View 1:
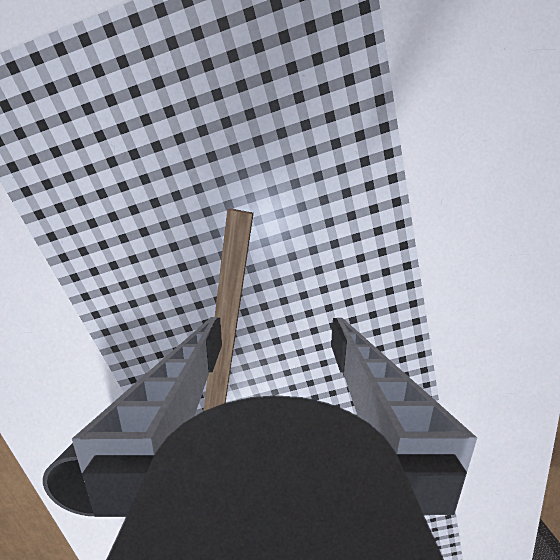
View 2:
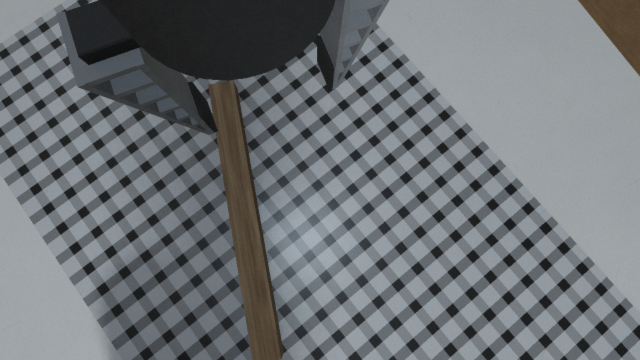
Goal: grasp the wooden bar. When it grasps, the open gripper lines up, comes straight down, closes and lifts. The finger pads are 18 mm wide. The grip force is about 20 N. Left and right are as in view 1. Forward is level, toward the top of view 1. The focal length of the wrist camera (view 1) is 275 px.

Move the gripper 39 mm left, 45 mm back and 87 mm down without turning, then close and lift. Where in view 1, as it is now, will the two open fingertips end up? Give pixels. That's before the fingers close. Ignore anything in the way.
[199, 328] and [267, 329]

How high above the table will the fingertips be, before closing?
9 mm

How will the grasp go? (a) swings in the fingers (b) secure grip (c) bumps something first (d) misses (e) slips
b
